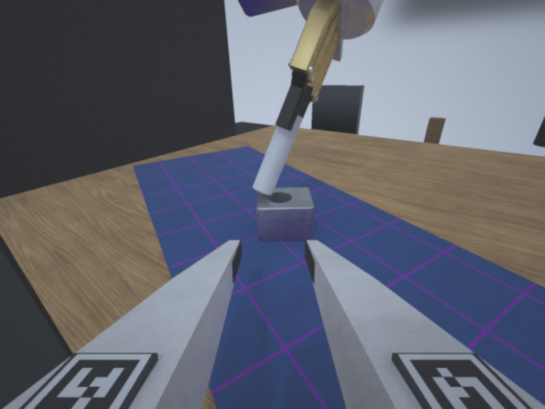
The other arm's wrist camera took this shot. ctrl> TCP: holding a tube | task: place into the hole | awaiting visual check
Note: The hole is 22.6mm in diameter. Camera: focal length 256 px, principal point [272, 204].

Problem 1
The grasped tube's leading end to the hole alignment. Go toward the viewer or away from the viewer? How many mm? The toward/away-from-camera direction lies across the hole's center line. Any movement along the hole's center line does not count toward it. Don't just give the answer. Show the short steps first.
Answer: Bottom at [261, 191], hole at [279, 197]
Gap along the axis ≈ 4.3 mm
Pushed straight in, it lands at [262, 195]
Its miss has a component of 2.0 px away from the viewer
Scale that way ≈ 0.47 px/mm
Offset = 2.0 / 0.47 = 4.3 mm
Answer: toward, 4.3 mm
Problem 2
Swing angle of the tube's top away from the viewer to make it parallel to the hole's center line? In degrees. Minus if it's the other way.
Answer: -18
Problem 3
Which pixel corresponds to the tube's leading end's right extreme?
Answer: [270, 195]
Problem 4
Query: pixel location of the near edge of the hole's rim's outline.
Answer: [280, 203]
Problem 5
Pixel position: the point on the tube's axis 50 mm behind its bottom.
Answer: [282, 139]
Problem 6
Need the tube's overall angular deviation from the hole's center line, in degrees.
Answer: 30°
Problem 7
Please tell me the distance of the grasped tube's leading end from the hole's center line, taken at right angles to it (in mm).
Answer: 16.5 mm
